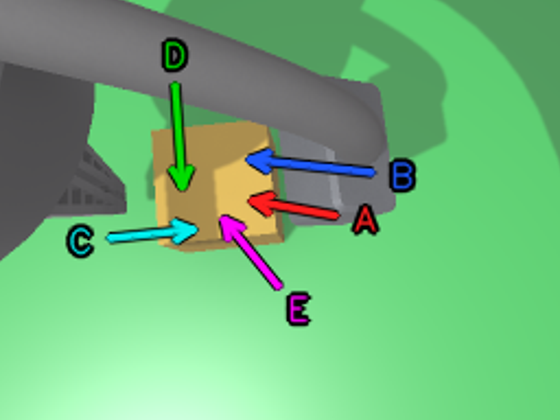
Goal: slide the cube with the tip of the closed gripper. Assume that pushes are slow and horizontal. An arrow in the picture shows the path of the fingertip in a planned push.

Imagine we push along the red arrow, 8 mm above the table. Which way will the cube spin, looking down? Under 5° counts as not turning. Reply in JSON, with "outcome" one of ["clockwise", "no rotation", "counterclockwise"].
{"outcome": "no rotation"}
